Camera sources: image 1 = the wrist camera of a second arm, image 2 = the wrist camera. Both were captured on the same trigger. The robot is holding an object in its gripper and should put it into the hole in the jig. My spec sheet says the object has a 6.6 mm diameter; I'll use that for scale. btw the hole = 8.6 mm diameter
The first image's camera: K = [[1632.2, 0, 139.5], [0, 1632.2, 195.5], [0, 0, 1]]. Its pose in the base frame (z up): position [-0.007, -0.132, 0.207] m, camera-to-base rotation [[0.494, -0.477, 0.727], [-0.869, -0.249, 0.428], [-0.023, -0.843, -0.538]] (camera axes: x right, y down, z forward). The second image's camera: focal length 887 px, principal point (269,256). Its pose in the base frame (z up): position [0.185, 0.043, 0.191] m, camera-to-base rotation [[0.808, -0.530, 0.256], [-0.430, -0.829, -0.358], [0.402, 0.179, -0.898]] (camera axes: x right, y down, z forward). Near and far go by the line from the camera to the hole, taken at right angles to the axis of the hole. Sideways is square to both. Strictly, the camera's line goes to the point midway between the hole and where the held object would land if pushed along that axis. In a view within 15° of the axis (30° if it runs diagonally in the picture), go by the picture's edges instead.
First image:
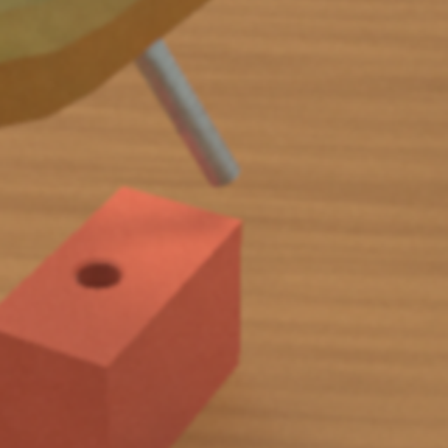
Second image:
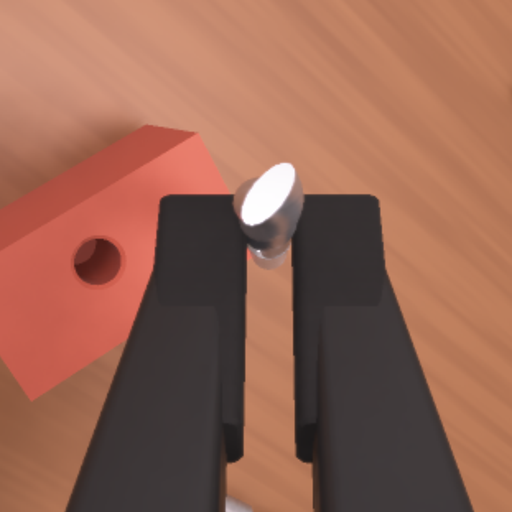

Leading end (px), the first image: (226,178)
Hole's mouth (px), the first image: (98,273)
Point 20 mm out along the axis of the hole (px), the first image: (94,180)
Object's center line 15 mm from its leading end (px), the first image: (189,117)
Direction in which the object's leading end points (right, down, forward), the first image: [0.48, 0.74, 0.47]
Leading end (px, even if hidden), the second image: (268,251)
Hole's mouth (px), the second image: (98,262)
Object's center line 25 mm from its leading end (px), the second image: (268,242)
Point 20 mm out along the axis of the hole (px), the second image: (127,285)
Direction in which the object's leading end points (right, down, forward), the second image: [0.00, 0.06, 1.00]
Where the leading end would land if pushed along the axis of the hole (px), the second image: (249,243)
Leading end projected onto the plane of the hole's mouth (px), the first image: (226,219)

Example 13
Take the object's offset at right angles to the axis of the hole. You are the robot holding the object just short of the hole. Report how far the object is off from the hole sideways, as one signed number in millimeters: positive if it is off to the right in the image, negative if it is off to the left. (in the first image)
+24 mm

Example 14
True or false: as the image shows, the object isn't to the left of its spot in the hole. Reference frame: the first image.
True

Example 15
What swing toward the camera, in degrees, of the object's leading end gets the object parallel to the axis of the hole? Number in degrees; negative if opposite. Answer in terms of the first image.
0

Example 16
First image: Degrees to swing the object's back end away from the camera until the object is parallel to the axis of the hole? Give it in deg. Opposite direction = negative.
0

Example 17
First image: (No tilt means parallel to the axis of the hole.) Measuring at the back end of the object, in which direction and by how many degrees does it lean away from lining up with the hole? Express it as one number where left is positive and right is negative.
+28°

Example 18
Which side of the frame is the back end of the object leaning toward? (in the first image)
Left

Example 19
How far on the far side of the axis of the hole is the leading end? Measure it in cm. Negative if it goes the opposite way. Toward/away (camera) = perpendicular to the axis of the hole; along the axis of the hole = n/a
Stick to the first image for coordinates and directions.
1.7

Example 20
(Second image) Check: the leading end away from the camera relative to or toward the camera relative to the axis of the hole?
Away
